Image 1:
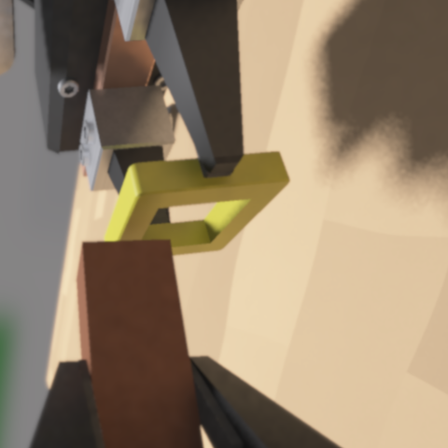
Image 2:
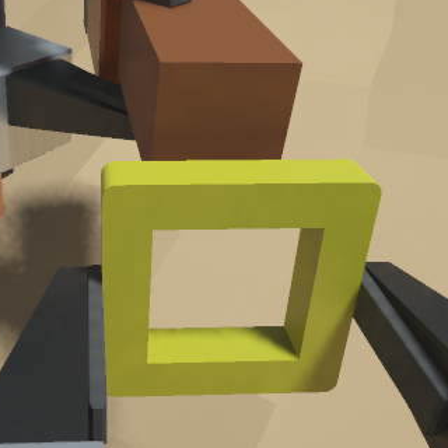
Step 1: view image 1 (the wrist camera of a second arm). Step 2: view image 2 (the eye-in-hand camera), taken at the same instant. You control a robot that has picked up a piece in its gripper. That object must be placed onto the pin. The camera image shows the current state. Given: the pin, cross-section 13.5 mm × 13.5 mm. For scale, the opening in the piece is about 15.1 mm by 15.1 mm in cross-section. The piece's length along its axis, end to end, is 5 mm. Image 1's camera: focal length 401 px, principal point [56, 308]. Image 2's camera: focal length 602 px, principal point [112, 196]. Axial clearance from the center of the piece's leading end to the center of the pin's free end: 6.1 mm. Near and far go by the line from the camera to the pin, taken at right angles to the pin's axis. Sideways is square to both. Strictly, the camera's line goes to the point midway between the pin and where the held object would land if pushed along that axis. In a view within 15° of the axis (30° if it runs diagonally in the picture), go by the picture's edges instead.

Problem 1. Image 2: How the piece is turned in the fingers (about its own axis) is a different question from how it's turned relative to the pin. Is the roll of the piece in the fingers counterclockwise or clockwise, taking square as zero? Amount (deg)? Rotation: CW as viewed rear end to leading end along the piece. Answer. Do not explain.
0 degrees
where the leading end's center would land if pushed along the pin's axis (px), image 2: [206, 231]
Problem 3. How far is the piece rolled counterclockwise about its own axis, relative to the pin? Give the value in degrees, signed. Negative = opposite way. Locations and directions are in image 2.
+2
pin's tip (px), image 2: [222, 128]
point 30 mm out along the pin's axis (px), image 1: [104, 122]
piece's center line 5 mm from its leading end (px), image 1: [180, 202]
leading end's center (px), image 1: [187, 227]
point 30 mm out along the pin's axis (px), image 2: [353, 367]
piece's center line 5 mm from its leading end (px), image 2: [230, 297]
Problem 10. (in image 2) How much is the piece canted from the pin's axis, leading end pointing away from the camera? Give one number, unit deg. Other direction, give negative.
+7
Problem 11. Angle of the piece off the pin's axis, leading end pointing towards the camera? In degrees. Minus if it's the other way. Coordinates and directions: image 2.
-7
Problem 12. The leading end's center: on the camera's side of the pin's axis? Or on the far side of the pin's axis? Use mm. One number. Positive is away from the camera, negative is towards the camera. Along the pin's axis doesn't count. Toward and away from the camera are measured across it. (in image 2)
+11
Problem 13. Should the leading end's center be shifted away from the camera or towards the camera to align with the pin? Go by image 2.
towards
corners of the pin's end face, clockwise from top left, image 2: [160, 62], [302, 63], [275, 186], [148, 187]
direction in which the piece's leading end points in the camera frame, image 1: [0.14, 0.95, -0.29]
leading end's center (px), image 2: [219, 267]
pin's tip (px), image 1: [119, 261]
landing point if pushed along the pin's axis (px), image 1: [193, 259]
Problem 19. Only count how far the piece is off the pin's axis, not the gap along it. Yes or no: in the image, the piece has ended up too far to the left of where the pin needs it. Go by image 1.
No
